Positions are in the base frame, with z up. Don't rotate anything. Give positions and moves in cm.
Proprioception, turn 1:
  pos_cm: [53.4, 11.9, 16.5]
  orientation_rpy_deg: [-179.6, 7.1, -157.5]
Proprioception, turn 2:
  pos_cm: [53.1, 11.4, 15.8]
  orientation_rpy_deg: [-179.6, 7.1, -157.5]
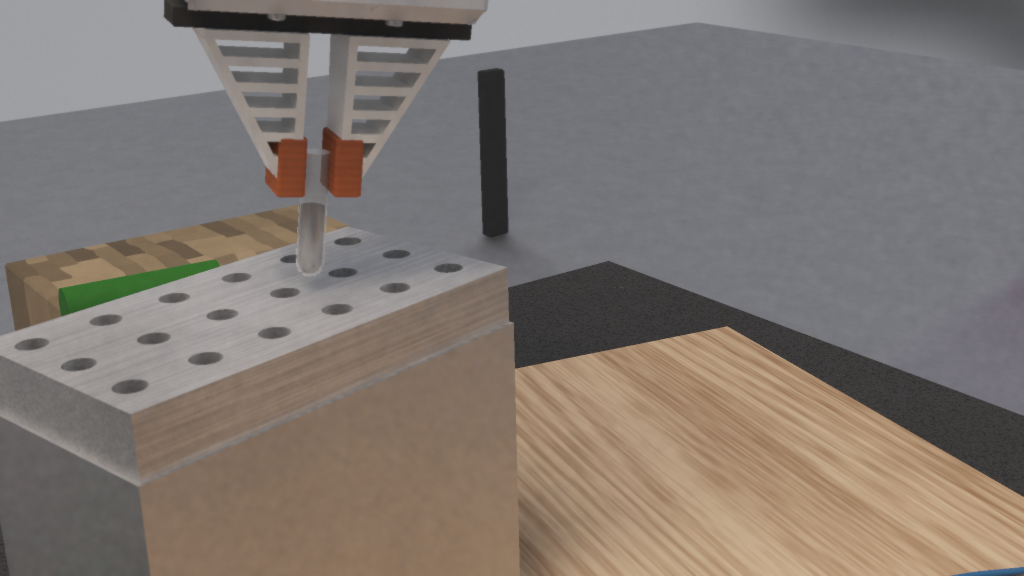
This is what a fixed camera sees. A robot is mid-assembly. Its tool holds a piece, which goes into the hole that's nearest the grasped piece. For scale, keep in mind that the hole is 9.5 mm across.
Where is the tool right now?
[53.1, 11.4, 15.8]
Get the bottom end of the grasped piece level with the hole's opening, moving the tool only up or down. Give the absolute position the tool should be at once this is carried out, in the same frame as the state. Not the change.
[53.1, 11.4, 15.3]
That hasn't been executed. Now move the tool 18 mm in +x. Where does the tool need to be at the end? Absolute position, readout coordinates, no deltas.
[54.9, 11.4, 15.8]
